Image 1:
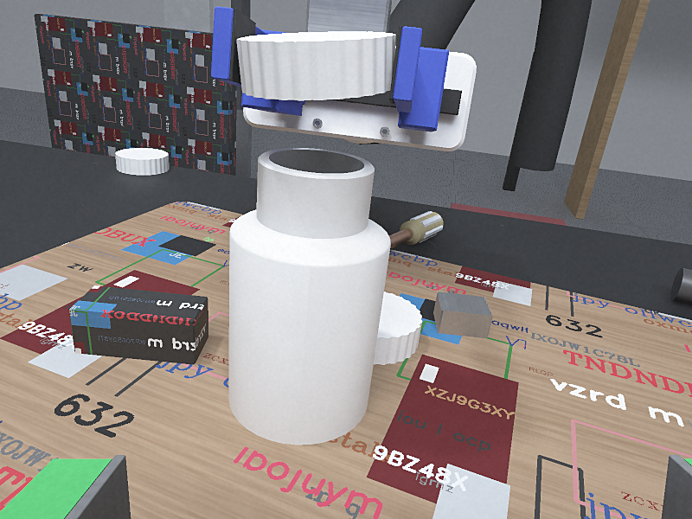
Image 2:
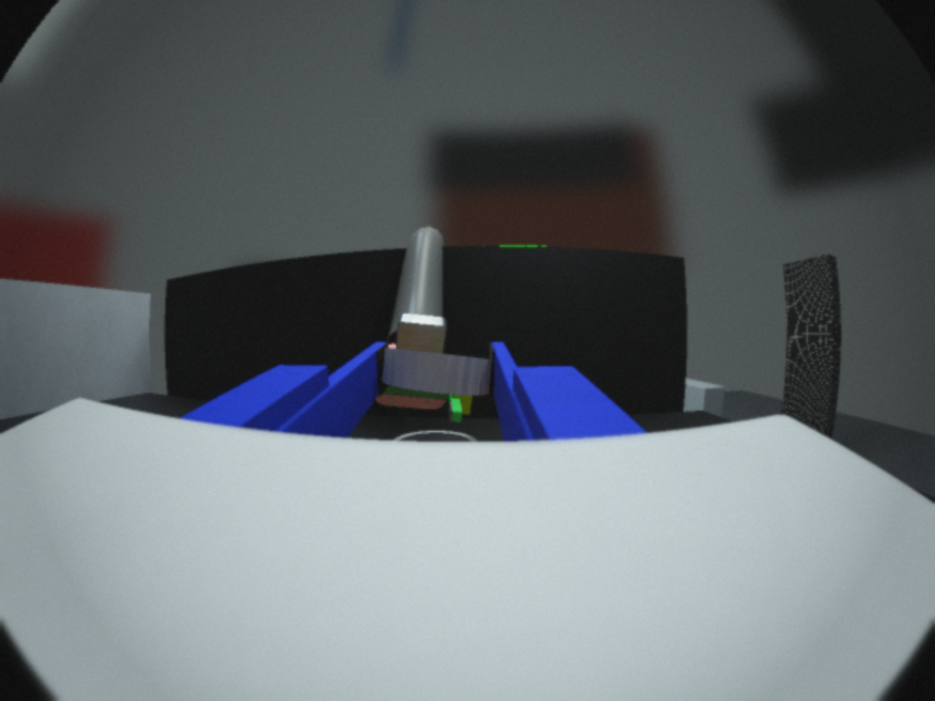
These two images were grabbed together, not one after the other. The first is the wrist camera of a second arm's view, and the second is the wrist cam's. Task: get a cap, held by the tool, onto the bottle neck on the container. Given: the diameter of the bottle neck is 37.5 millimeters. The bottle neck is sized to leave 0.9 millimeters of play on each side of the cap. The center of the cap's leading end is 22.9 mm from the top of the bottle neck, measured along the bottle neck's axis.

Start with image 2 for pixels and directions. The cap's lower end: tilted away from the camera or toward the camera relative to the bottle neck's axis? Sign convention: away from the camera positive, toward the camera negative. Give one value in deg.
-3
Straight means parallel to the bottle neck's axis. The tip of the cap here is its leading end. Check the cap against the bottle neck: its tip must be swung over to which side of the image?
Right
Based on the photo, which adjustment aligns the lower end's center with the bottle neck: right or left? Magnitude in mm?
1 mm left
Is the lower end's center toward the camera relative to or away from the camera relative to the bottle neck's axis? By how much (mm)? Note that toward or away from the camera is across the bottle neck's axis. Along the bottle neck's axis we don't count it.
5 mm away
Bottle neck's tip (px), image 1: (317, 160)
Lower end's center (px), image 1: (318, 87)
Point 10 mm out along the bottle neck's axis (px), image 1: (319, 129)
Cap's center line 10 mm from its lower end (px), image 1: (317, 50)
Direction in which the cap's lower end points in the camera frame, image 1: [0.02, 0.89, 0.45]
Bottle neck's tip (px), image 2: (434, 442)
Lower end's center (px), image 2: (435, 386)
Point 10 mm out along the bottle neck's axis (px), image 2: (433, 419)
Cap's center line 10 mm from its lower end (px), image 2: (437, 363)
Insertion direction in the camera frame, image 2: [0.00, 1.00, 0.04]
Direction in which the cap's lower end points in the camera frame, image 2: [-0.11, 0.99, -0.03]
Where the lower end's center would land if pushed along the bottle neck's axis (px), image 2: (436, 439)
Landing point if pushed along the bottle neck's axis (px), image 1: (313, 163)
